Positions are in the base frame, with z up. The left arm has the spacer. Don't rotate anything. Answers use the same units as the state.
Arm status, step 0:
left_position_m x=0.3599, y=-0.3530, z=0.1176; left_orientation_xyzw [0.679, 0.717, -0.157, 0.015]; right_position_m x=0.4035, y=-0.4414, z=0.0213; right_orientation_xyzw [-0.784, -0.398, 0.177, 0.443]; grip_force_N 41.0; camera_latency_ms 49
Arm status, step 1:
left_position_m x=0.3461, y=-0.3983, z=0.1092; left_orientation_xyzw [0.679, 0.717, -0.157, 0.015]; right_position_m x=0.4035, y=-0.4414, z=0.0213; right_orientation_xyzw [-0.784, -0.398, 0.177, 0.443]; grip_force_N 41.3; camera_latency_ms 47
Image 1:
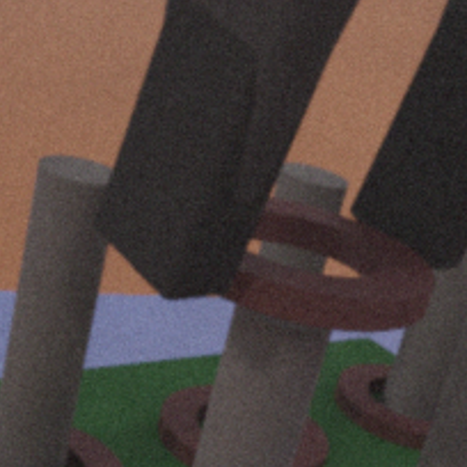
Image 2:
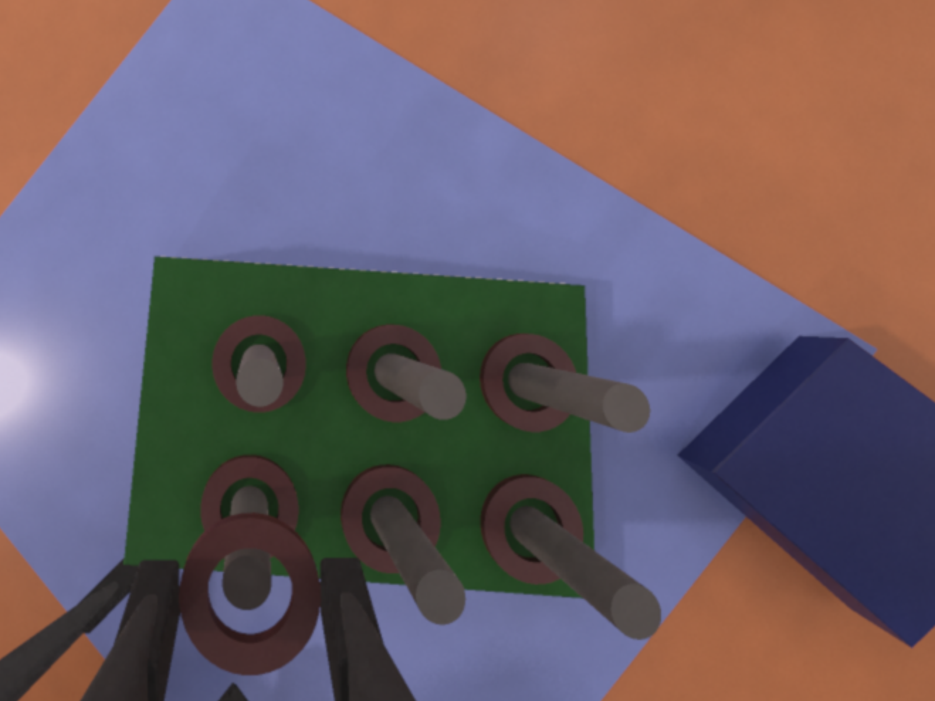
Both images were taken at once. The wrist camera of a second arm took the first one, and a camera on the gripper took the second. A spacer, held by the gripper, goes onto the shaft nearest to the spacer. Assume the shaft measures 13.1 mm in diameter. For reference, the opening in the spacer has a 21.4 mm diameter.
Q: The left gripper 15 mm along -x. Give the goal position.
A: x=0.3311, y=-0.3983, z=0.1092
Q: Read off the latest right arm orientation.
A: [-0.784, -0.398, 0.177, 0.443]
